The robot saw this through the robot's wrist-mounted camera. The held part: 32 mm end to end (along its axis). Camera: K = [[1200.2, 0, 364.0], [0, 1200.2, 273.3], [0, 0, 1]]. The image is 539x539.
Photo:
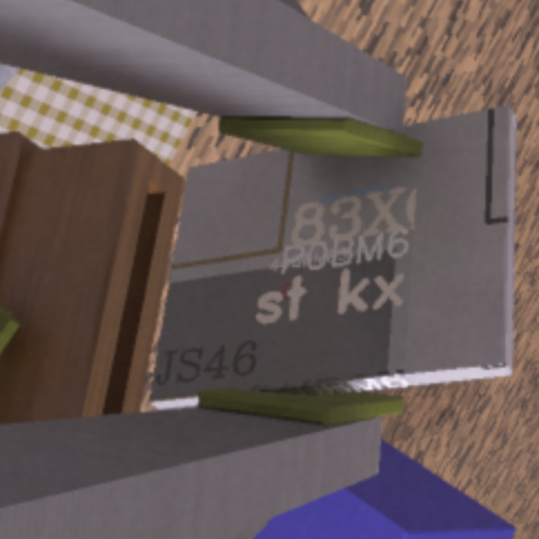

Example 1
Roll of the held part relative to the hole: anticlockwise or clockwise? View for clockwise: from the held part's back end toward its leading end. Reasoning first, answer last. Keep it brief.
Across its leading end, its midline runs from (153,406) to (193,173)
Matched to the hole, that would run from (161,411) to (186,166)
So it's rolled about 6° clockwise
=> Clockwise
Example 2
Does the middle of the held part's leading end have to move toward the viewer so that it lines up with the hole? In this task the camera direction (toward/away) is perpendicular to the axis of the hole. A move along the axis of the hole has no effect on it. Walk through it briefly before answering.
Leading end at (174,284), hole at (134,301)
Gap along the axis ≈ 7.7 mm
Pushed straight in, it lands at (105,287)
Its miss has a component of 28.0 px toward the viewer
Scale that way ≈ 6.48 px/mm
Offset = 28.0 / 6.48 = 4.3 mm
=> No
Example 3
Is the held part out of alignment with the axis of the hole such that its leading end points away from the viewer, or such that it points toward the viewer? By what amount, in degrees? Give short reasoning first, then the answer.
Leading end at (174,284)
30 mm back along its center line: (488,236)
If it were straight, that would be at (485,270)
The difference has a component of 5.6 px away from the viewer
At about 4.24 px/mm, that's 5.6 / 4.24 = 1.3 mm
Its back end leans asin(1.3 / 30) = 2° that way, so its leading end points toward the viewer
=> Toward, 2°
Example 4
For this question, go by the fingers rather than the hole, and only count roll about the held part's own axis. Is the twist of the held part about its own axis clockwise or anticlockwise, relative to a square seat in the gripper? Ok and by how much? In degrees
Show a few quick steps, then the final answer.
Across its leading end, its midline runs from (153,406) to (193,173)
Square in the fingers, that would run from (187,416) to (161,154)
So it's rolled about 26° clockwise
=> Clockwise, 26°
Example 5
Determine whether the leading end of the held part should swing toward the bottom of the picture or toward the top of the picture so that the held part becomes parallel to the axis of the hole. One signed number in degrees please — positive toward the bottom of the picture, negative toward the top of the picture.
-5
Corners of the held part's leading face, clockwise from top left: (187,167), (198,178), (160,411), (146,402)
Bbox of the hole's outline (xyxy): [100, 179, 165, 430]
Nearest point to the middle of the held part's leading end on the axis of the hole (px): (201,299)
